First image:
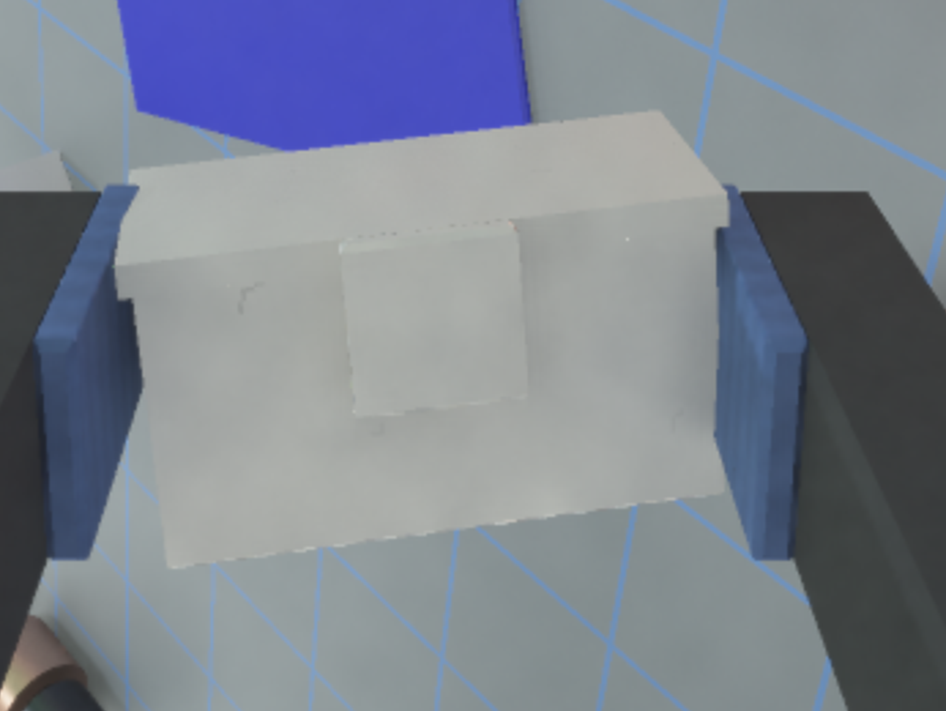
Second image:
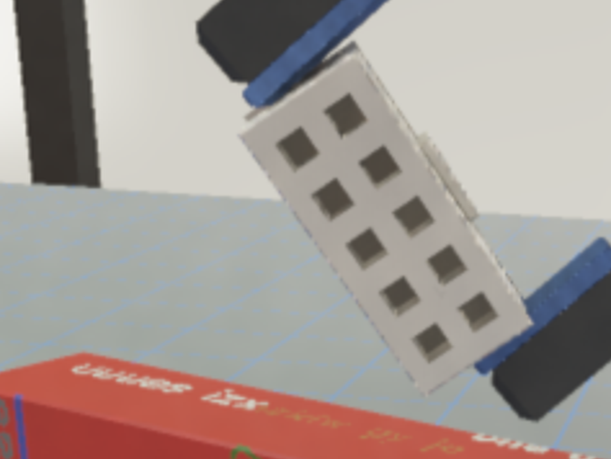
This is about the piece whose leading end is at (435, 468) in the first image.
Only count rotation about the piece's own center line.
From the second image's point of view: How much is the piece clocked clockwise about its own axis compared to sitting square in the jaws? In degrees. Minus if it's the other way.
7

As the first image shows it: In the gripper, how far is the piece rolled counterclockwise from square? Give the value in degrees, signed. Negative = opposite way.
7

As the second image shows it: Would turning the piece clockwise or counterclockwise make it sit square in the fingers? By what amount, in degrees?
Counterclockwise, 7°

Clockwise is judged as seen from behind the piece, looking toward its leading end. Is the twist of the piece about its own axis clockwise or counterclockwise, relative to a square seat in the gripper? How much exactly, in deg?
Counterclockwise, 7°
